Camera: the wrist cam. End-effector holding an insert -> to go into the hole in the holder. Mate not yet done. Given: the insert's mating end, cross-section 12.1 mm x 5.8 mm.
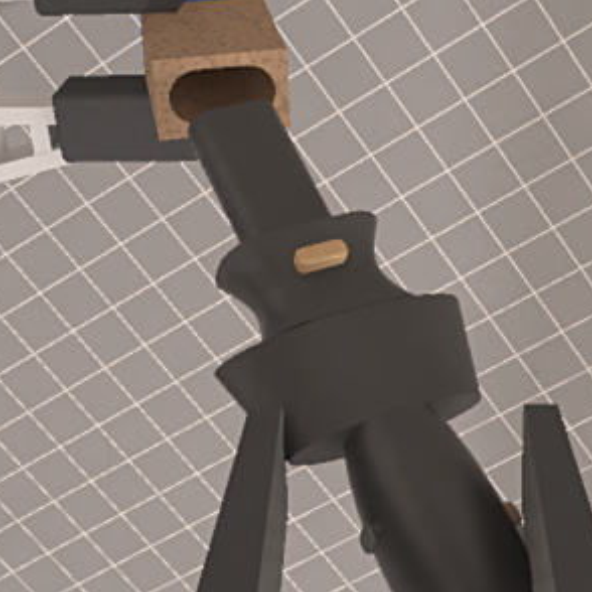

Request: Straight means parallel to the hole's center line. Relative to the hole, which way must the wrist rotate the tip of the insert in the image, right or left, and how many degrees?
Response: Right, 7 degrees
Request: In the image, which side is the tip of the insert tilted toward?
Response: Left
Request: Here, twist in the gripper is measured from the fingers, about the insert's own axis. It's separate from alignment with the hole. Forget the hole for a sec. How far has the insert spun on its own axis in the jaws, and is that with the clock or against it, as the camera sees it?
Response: 15 degrees with the clock
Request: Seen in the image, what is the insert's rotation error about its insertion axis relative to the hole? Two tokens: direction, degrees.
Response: clockwise 4
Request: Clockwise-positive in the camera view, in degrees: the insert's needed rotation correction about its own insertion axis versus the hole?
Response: -4°
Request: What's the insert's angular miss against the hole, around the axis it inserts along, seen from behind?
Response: 4 degrees clockwise
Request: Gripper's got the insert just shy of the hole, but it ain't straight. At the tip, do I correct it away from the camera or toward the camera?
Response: Away
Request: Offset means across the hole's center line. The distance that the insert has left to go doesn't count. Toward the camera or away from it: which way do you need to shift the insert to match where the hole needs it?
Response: Toward
